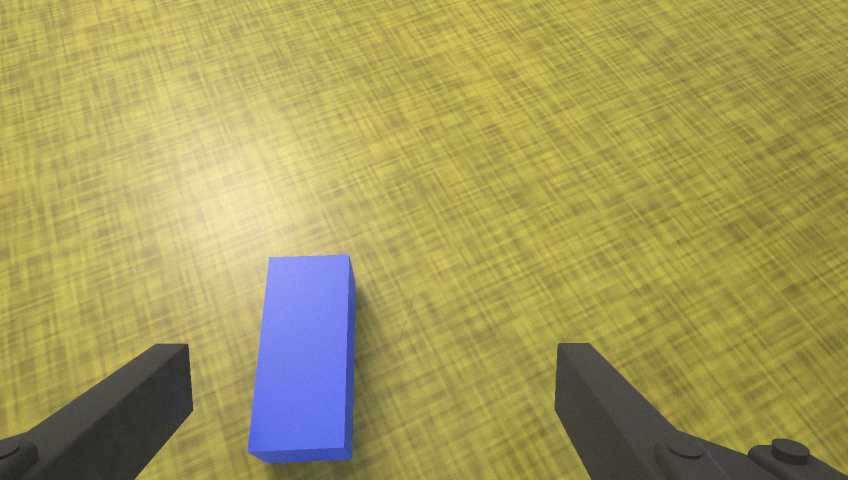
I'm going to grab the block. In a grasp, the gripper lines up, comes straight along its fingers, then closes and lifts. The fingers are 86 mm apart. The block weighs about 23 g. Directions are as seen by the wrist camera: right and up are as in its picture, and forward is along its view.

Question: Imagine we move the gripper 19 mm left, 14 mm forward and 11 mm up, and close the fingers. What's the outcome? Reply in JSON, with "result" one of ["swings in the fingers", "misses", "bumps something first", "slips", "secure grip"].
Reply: {"result": "misses"}
